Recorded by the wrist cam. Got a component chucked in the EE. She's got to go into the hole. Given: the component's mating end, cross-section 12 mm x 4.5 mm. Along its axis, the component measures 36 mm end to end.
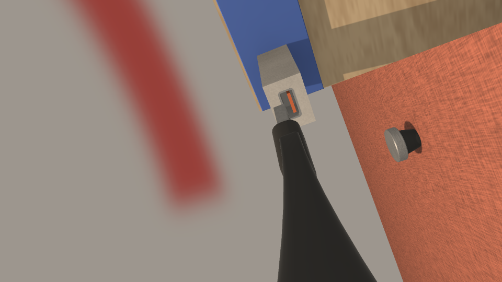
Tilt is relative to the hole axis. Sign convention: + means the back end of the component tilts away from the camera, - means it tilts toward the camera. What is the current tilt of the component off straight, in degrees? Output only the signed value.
+10
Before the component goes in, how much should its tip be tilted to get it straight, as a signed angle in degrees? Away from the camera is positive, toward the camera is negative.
+10°
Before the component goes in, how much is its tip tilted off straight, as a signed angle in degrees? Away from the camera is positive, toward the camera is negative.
-10°
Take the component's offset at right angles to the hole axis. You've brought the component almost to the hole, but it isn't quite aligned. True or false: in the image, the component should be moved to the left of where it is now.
False
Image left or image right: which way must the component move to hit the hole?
Image right
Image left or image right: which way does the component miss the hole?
Image left
